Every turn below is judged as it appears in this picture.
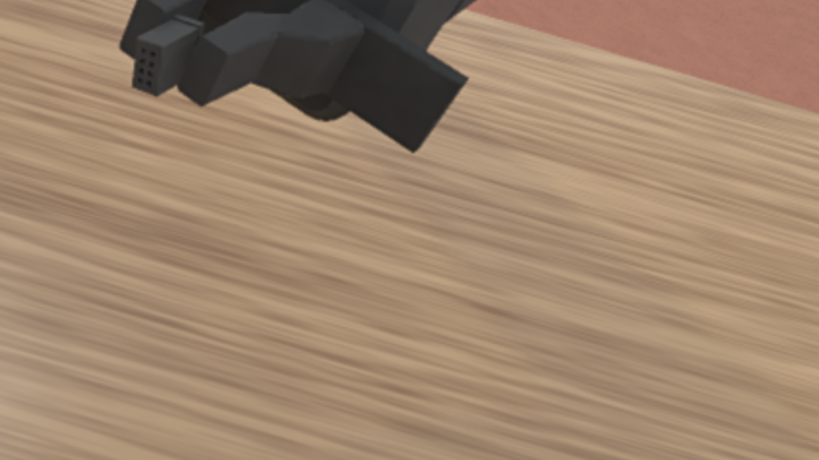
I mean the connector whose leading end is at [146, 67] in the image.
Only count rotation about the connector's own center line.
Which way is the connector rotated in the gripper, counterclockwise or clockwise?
counterclockwise
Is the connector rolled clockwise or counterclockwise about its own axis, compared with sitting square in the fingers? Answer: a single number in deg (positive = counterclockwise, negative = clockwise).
15.7
